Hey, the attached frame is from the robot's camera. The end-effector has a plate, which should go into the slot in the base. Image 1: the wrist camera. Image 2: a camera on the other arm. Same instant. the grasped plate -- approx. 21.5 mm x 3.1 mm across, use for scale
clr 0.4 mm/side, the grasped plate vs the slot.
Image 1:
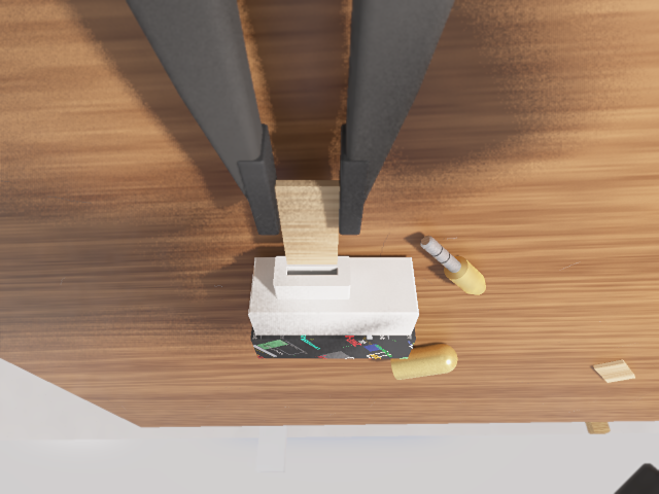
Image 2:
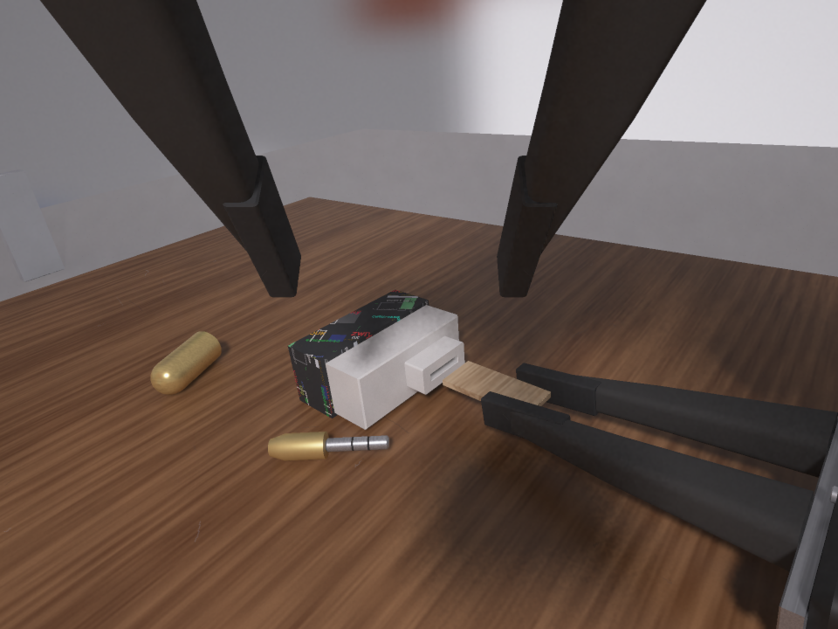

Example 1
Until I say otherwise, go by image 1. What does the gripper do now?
It's lined up and straight, so guide it straight in.
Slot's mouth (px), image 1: [312, 270]
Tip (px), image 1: [312, 261]
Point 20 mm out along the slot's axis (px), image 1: [310, 245]
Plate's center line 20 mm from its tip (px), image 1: [310, 234]
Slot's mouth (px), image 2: [444, 367]
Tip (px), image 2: [455, 372]
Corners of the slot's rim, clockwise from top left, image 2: [430, 374], [457, 355], [458, 361], [431, 380]
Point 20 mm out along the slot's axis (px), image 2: [475, 380]
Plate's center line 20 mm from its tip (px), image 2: [487, 385]
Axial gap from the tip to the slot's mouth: 7.4 mm
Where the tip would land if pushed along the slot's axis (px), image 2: [444, 368]
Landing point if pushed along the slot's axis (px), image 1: [312, 270]
